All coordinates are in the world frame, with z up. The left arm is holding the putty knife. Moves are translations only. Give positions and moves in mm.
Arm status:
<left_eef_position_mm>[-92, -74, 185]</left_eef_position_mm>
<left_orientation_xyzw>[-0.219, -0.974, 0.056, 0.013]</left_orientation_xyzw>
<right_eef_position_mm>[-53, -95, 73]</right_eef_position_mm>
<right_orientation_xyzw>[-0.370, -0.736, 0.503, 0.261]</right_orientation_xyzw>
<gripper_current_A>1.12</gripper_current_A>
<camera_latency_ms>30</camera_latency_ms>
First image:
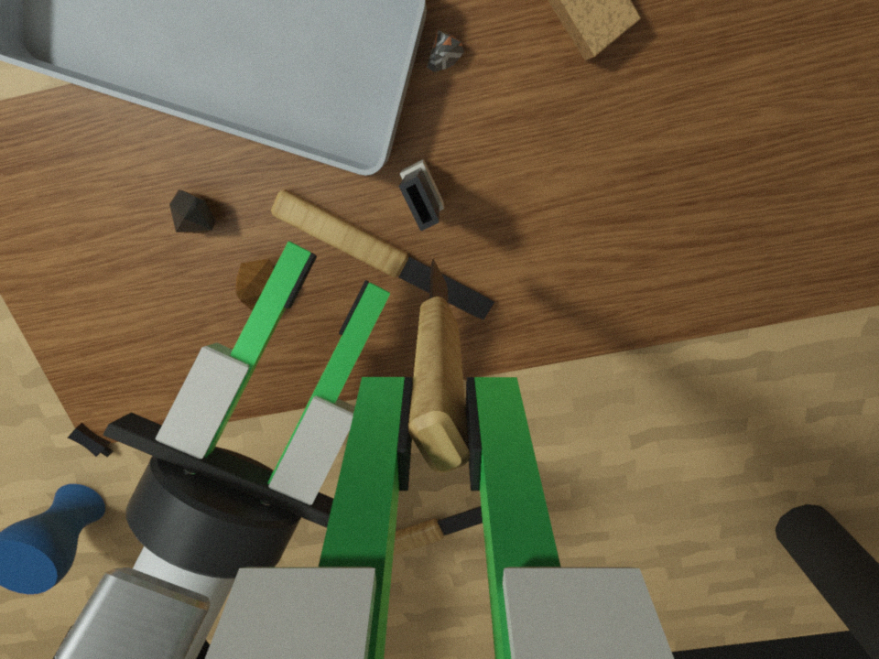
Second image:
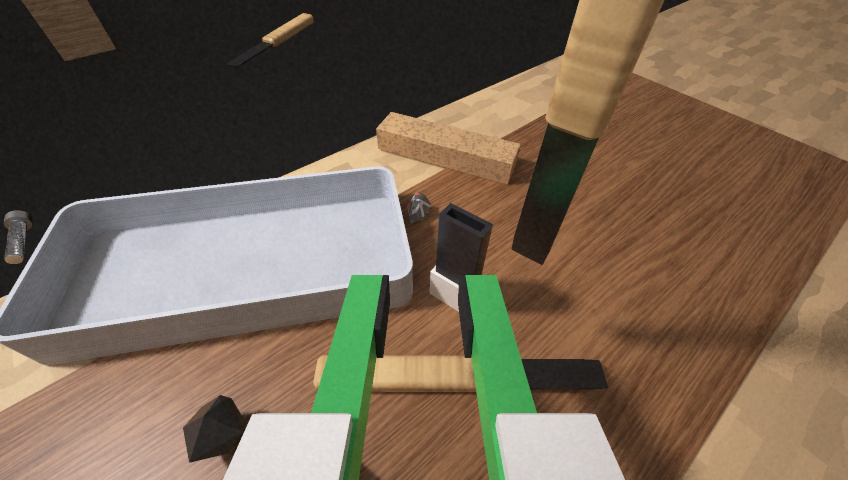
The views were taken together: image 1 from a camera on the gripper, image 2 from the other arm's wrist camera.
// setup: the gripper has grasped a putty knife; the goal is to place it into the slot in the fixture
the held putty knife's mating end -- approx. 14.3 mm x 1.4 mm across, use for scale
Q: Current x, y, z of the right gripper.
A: [-53, -95, 73]

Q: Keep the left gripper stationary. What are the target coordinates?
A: [-92, -74, 185]
